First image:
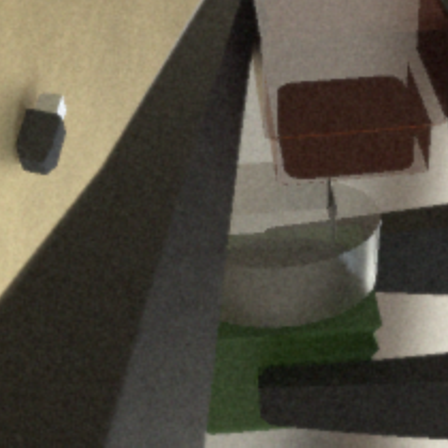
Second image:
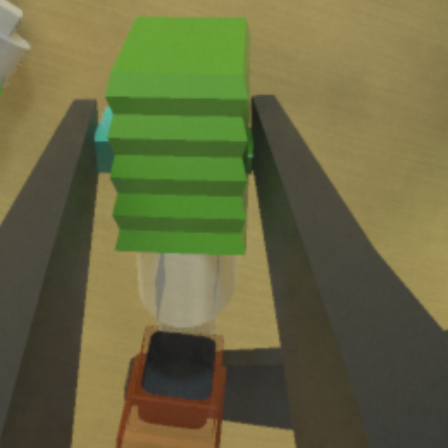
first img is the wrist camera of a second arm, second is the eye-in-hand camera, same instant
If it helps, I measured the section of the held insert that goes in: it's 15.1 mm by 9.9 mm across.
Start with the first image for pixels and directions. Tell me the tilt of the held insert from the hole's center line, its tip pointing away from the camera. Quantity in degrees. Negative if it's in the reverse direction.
-6.9

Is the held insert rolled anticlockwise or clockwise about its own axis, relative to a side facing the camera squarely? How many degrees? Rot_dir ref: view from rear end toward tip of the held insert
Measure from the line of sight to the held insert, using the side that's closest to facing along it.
clockwise, 5.6 degrees

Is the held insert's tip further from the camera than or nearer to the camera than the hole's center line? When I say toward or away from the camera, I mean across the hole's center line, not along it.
nearer

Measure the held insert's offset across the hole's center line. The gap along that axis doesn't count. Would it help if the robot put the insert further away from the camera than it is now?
Yes

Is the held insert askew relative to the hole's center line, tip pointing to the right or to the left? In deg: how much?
right, 1.0 degrees

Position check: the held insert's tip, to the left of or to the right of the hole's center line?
left

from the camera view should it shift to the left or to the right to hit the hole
to the right

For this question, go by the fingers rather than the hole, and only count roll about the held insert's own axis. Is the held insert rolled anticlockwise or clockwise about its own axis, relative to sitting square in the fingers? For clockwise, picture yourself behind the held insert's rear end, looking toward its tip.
clockwise
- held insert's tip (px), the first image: (277, 186)
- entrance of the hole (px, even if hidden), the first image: (344, 147)
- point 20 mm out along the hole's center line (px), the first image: (343, 255)
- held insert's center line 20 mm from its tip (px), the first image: (279, 277)
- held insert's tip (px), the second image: (189, 307)
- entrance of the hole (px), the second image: (179, 364)
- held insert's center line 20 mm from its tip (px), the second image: (187, 212)
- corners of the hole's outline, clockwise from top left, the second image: (151, 328), (217, 337), (210, 402), (138, 392)
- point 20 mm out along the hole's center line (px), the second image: (192, 272)
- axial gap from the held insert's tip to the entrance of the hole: 5.6 mm
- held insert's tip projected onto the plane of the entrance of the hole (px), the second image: (185, 331)
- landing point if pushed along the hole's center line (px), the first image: (276, 154)
